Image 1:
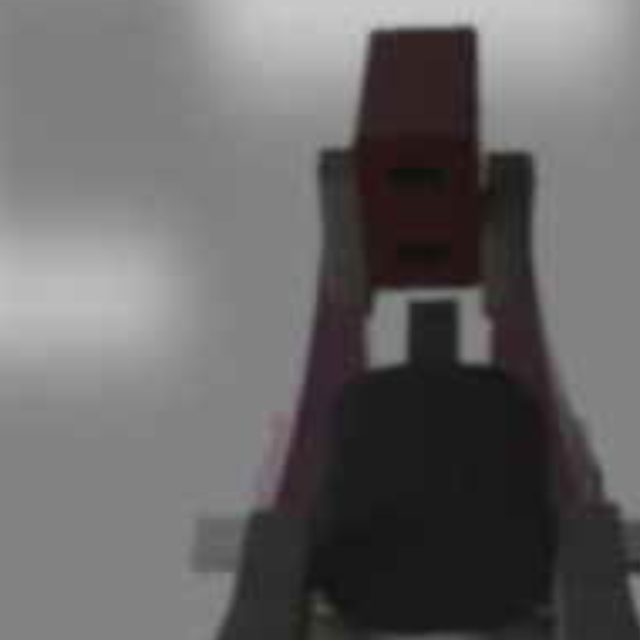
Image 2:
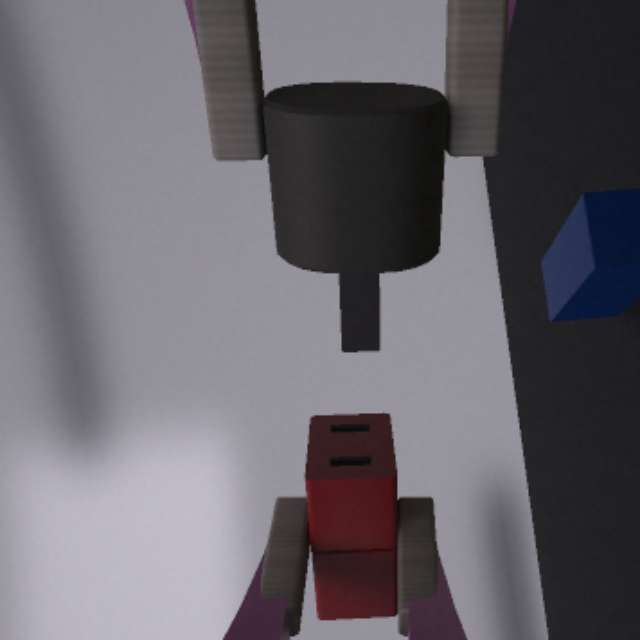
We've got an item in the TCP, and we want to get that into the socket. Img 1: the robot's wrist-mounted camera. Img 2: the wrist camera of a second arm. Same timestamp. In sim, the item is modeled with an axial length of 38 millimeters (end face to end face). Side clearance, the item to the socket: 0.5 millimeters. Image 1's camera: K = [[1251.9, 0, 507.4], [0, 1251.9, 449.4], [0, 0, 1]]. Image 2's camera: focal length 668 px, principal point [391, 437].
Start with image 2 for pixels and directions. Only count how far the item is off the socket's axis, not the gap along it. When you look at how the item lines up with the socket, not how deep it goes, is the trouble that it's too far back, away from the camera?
No
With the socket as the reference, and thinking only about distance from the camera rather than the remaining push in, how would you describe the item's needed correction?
Further from the camera
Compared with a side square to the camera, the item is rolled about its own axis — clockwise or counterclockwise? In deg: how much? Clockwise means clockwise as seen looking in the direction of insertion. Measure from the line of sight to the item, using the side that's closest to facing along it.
0°
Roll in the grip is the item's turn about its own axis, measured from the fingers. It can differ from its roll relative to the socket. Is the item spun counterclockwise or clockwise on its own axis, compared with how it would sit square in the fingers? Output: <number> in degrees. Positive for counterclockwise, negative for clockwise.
0
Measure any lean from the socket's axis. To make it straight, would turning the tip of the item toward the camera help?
Yes
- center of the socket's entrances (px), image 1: [420, 216]
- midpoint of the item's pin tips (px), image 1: [436, 339]
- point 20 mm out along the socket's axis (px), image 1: [415, 298]
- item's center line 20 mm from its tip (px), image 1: [435, 456]
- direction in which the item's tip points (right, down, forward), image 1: [-0.03, -0.74, 0.67]
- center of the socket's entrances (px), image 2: [350, 443]
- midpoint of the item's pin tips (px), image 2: [360, 333]
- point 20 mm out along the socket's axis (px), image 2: [346, 349]
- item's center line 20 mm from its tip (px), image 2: [358, 218]
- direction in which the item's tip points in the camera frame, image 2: [-0.01, 0.81, 0.59]
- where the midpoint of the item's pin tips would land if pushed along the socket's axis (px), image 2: [364, 452]
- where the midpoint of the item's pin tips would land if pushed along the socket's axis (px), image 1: [440, 236]
